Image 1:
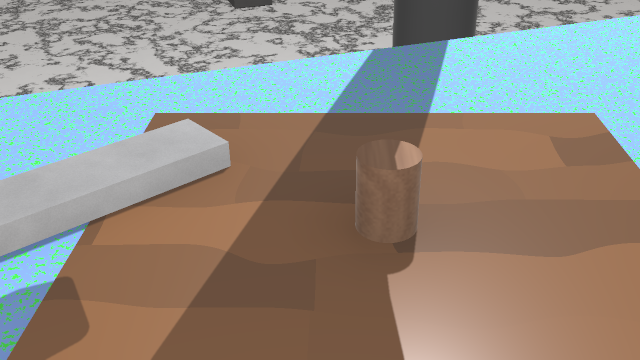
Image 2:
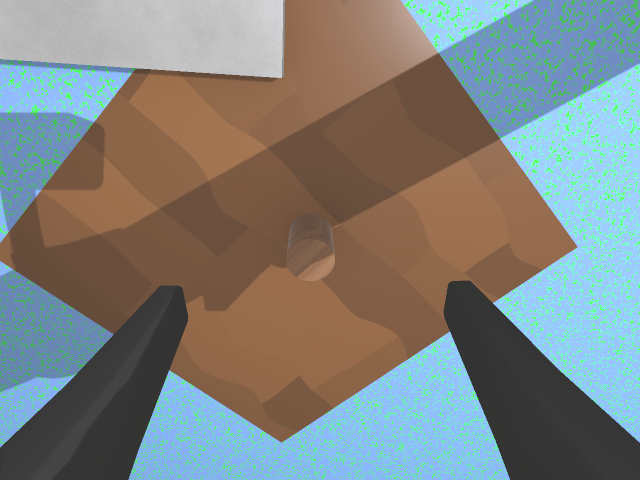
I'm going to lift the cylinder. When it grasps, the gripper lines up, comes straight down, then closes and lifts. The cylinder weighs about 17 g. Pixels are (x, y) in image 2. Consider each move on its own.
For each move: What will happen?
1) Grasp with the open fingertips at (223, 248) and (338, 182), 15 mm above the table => The fingers miss it, and close on air.
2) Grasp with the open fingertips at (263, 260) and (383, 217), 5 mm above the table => It's held firmly, and lifts cleanly.
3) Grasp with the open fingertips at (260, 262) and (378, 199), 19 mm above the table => It's held firmly, and lifts cleanly.
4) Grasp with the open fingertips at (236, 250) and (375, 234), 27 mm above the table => It's held firmly, and lifts cleanly.
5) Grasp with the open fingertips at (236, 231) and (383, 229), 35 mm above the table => It slips out as the fingers close.
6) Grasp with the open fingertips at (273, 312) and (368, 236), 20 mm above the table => A finger catches its edge, and pushes it aside.
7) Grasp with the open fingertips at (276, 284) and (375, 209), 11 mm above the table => It's held firmly, and lifts cleanly.
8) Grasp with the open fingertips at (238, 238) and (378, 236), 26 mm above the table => It's held firmly, and lifts cleanly.
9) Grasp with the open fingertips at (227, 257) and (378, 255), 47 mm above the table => The fingers miss it, and close on air.
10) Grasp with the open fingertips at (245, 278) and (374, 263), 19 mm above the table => It slips out as the fingers close.
